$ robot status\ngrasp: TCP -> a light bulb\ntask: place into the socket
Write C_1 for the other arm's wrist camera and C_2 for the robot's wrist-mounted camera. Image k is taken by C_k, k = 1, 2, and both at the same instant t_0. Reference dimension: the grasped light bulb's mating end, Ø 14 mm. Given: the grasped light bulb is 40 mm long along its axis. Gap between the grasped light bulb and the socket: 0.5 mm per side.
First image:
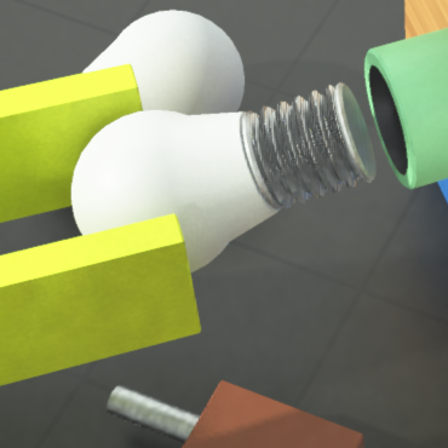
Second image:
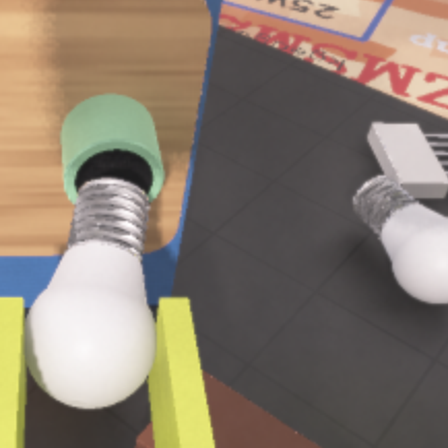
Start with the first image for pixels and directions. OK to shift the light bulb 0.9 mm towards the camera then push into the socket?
No. Swing the light bulb's rear end 21° towards the camera, pivoting on its leading end. Then make that move, and push it straight in.
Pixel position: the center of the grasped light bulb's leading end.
[359, 131]
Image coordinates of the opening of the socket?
[388, 120]
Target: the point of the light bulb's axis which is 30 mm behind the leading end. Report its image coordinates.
[149, 197]
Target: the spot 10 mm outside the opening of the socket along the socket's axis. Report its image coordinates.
[315, 141]
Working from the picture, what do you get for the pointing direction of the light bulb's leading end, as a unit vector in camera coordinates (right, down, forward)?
[0.95, -0.29, -0.13]
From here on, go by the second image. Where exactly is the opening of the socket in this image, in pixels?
[114, 181]
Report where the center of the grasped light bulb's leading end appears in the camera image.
[113, 198]
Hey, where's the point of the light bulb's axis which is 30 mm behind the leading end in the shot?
[88, 347]
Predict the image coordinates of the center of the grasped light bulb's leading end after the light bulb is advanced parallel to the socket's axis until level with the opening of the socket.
[111, 185]
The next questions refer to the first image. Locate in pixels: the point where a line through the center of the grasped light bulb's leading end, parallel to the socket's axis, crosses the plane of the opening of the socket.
[387, 122]
